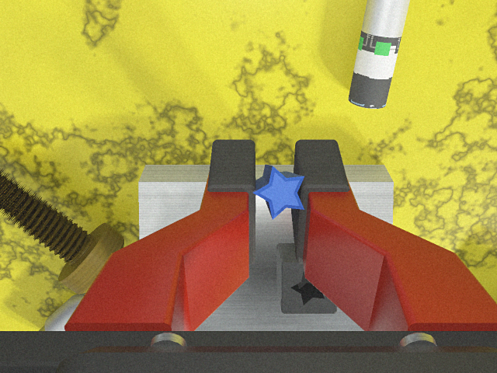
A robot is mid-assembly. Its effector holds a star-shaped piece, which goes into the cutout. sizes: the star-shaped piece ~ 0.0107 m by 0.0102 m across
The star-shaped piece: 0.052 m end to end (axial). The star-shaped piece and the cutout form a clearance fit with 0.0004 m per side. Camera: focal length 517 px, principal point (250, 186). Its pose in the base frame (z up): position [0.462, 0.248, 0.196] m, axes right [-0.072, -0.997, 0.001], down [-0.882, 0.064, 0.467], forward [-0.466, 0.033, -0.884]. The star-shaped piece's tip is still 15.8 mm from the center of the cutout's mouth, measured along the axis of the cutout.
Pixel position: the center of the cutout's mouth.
(309, 287)
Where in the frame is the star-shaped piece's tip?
(270, 182)
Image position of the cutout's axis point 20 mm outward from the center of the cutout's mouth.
(317, 306)
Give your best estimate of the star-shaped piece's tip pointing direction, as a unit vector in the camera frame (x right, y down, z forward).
[0.00, -0.05, 1.00]
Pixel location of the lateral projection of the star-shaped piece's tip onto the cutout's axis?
(315, 302)
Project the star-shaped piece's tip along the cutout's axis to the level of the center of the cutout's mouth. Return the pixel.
(268, 178)
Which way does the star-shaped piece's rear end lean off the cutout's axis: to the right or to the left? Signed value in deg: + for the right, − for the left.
0
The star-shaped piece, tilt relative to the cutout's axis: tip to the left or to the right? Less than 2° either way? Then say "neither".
neither
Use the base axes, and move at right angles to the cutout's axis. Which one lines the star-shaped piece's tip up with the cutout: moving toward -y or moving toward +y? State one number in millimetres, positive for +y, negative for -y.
-11.2
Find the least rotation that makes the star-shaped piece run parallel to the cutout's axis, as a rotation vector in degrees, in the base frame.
[0, -2, 0]
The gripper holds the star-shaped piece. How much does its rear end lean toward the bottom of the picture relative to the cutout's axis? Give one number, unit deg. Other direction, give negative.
-2
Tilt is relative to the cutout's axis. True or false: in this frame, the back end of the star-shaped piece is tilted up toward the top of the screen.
True
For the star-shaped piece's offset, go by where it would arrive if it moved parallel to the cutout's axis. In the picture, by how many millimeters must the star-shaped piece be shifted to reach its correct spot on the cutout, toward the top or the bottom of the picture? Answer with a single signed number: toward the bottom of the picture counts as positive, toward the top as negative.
+36.2 mm
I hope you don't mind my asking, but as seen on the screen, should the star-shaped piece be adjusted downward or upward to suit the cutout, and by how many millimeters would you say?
Downward, 36.2 mm
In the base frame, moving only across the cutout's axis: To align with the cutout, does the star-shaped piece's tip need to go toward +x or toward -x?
-x
